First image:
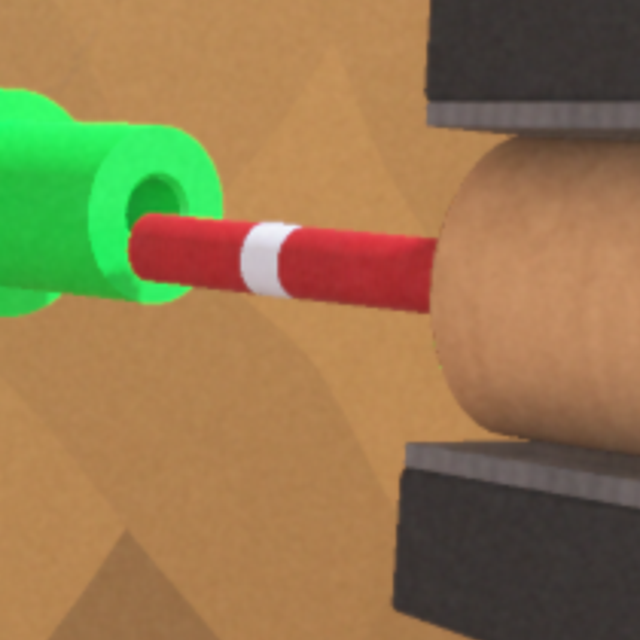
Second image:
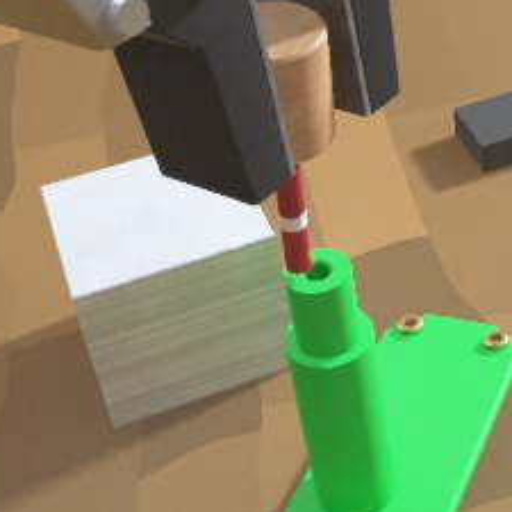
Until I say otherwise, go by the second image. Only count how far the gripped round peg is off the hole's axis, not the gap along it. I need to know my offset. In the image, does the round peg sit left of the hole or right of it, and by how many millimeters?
Left of it, 3 mm
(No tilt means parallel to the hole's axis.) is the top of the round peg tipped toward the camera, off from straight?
yes
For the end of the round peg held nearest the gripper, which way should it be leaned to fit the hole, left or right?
left
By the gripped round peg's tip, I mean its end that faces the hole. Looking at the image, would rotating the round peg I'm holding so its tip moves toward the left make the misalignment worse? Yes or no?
Yes
